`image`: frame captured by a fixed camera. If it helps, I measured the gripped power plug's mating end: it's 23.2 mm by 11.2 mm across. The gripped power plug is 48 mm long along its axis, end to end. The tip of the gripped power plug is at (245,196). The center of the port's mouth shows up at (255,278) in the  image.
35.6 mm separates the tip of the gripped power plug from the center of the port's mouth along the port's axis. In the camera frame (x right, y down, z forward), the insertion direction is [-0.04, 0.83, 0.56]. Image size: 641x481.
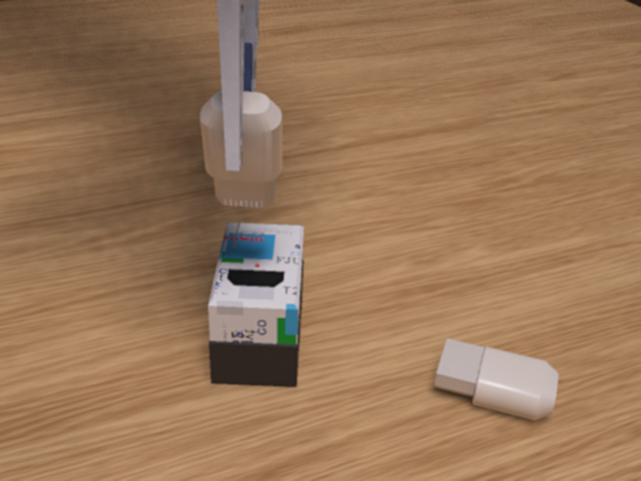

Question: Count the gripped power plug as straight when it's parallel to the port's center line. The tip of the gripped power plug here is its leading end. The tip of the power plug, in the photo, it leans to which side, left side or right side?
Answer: right
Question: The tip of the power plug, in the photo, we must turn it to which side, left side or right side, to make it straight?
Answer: left
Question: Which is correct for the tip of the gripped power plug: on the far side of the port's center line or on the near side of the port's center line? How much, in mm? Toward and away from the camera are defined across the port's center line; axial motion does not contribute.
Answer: 5.6 mm to the far side
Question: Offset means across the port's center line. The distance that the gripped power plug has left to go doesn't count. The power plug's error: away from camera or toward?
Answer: Away from the camera.
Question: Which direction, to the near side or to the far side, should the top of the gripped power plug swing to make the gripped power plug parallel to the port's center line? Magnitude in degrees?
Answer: 17.3 deg to the far side
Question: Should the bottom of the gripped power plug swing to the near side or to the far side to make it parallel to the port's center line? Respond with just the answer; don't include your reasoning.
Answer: Near side
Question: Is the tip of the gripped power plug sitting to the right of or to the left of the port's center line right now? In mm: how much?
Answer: 3.6 mm left
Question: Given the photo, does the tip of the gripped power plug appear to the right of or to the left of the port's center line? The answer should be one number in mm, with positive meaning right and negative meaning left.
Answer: -3.6
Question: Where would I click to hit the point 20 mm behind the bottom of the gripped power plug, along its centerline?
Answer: (243,160)
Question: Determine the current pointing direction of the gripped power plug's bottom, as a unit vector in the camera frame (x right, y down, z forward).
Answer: [-0.04, 0.62, 0.78]
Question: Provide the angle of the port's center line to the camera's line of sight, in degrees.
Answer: 53.2
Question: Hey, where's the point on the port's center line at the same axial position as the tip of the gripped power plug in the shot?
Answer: (255,203)
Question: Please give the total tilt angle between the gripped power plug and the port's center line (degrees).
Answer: 17.4
